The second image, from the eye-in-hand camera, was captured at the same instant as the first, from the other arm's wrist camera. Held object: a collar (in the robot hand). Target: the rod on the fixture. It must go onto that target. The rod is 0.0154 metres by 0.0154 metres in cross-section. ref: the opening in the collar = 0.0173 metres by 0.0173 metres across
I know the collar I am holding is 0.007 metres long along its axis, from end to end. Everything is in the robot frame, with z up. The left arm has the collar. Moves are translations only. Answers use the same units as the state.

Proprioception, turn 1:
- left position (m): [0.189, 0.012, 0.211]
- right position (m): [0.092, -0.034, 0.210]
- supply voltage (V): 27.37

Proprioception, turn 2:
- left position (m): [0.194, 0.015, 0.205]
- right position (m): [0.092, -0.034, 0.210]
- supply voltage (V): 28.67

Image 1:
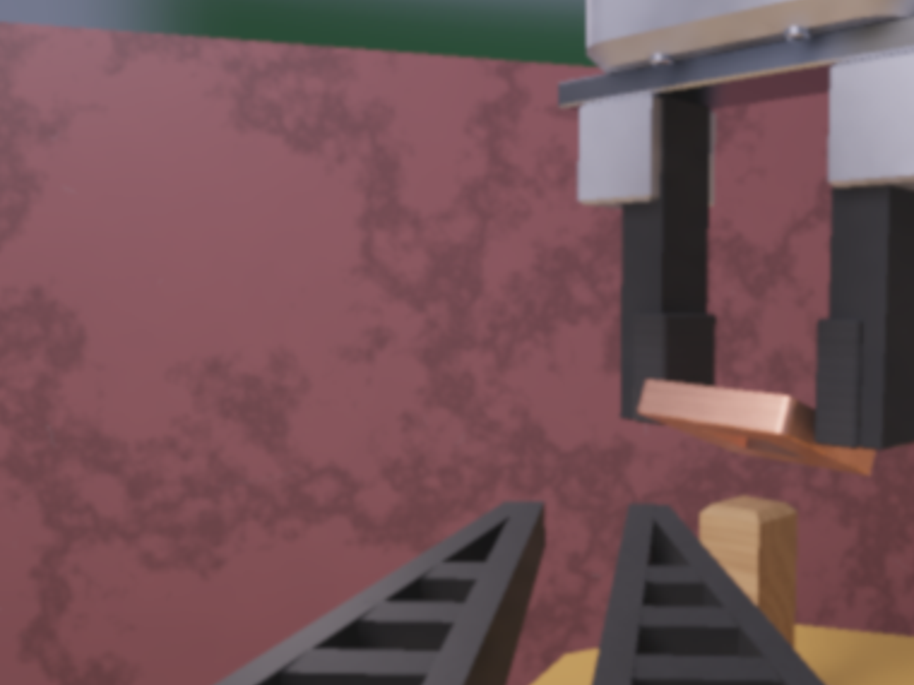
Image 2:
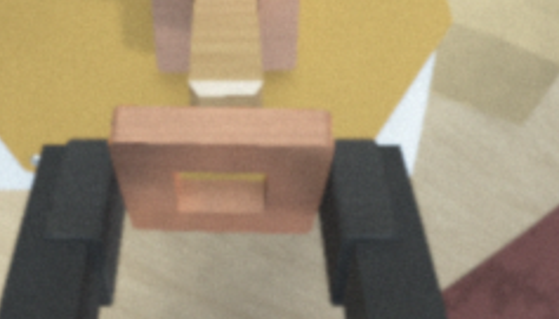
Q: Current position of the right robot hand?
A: [0.092, -0.034, 0.210]
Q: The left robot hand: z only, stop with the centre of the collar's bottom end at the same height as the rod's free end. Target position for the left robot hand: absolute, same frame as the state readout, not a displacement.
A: [0.194, 0.015, 0.192]
